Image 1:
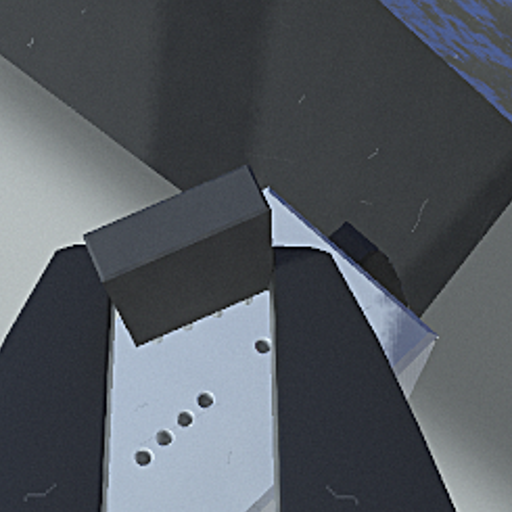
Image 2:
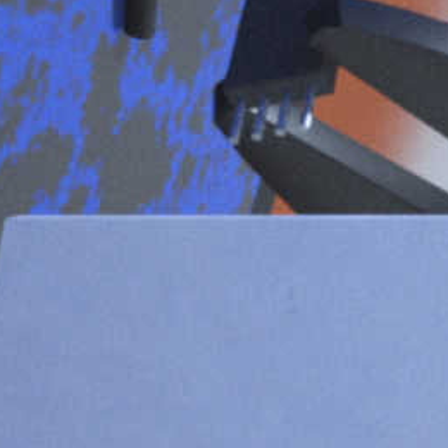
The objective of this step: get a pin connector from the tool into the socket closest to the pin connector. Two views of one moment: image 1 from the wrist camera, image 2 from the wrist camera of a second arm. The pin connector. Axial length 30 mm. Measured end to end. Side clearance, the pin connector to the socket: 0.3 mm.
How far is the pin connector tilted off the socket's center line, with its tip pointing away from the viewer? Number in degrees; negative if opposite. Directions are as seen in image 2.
-2
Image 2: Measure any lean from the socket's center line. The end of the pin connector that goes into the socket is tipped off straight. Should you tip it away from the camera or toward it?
away
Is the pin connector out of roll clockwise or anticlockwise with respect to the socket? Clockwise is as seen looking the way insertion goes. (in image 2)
Clockwise
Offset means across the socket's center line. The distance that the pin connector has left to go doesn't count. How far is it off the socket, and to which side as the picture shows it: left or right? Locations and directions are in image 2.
6.5 mm to the left
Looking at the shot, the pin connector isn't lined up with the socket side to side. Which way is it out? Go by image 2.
Left
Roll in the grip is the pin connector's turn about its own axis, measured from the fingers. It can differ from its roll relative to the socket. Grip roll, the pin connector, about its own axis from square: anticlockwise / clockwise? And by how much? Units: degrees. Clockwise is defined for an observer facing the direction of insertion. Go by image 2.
24° anticlockwise
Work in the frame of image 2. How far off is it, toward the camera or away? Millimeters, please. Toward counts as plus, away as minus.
+1.0 mm
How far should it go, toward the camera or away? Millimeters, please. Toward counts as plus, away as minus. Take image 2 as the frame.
-1.0 mm
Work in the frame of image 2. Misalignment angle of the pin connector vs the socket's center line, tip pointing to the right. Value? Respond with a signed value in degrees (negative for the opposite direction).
-7
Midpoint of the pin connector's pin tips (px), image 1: (201, 318)
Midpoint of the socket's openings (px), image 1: (175, 428)
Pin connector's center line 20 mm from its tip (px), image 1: (186, 259)
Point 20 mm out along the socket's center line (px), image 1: (168, 374)
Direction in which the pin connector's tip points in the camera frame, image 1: [0.08, 0.29, 0.95]
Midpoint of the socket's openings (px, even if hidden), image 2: (314, 285)
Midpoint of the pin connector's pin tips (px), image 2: (268, 134)
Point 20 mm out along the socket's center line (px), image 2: (316, 154)
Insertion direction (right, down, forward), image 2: [0.00, 0.89, -0.46]
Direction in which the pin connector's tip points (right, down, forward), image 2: [-0.12, 0.86, -0.50]
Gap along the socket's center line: 22.2 mm
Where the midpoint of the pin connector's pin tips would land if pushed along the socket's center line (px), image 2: (261, 279)
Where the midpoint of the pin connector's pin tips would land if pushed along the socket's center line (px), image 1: (204, 385)
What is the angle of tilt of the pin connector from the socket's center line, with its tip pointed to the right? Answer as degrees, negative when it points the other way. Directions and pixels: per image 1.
4
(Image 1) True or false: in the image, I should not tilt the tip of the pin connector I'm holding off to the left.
False
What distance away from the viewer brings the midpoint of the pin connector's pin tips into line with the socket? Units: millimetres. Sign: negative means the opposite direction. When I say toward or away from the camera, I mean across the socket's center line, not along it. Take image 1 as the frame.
-5.2
